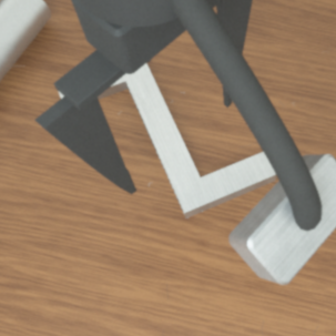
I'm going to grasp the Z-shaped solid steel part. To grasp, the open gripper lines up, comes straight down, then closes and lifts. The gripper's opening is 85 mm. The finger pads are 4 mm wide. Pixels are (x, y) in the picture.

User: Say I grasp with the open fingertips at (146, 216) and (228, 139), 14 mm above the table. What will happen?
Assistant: The fingers miss it, and close on air.
